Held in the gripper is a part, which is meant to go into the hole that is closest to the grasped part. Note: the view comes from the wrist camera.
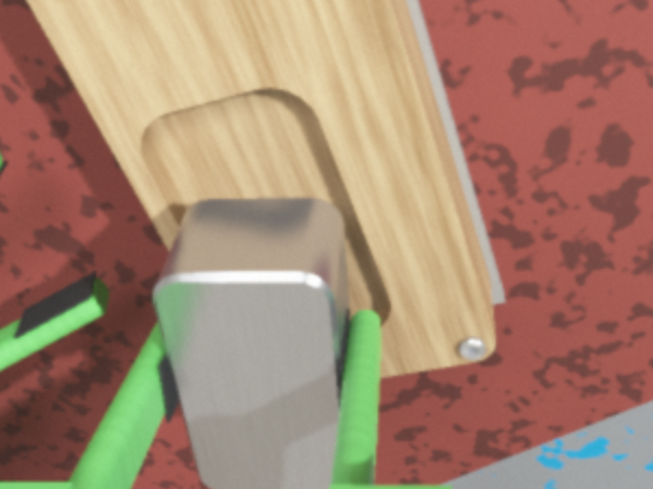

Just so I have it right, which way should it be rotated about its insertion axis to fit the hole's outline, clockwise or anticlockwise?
Anticlockwise

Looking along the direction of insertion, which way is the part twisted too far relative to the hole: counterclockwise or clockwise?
clockwise

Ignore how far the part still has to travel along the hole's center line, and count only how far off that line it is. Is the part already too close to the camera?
No

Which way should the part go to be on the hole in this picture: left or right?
left

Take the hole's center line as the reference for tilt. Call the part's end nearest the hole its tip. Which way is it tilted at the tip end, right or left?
left

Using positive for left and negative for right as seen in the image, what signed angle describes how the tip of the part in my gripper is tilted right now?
2°
